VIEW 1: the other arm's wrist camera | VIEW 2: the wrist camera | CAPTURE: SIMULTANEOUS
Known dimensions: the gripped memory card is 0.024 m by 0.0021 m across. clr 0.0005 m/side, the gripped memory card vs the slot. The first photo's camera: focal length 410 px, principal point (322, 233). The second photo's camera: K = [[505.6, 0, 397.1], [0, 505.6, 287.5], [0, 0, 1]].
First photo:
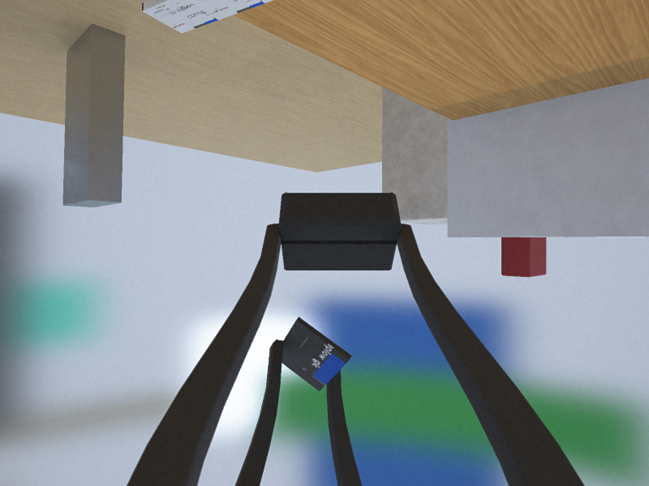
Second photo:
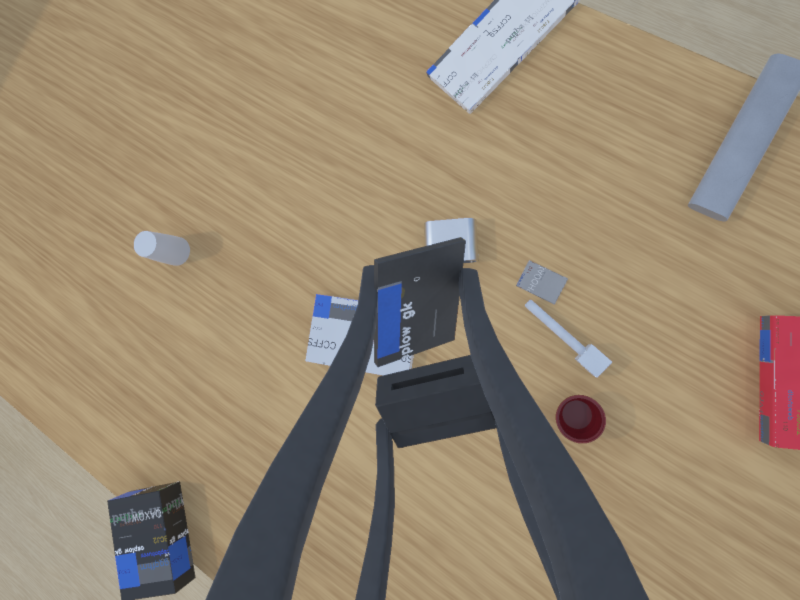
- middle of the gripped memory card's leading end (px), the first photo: (323, 337)
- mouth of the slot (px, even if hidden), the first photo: (337, 254)
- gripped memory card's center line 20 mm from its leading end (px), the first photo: (306, 360)
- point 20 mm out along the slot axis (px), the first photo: (335, 287)
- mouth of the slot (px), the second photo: (426, 378)
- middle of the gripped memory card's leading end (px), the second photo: (415, 351)
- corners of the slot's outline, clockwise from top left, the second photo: (391, 383), (463, 367), (464, 373), (391, 390)
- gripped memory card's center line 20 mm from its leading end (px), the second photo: (419, 291)
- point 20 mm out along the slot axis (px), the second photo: (407, 334)
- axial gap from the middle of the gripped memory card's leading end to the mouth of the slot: 2.69 cm
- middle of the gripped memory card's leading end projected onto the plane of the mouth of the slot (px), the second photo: (443, 416)
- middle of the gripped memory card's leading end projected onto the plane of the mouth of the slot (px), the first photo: (324, 296)
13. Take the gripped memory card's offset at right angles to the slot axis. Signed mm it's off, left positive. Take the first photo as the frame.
4.0 mm
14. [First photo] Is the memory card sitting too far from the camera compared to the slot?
No
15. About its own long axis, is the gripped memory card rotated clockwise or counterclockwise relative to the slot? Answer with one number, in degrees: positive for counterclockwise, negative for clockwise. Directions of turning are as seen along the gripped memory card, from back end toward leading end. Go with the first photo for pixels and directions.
30
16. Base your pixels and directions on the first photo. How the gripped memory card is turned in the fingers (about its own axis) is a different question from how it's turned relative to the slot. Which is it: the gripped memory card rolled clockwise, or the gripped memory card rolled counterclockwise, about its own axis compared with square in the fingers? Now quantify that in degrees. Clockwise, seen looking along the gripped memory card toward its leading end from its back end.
30 degrees counterclockwise
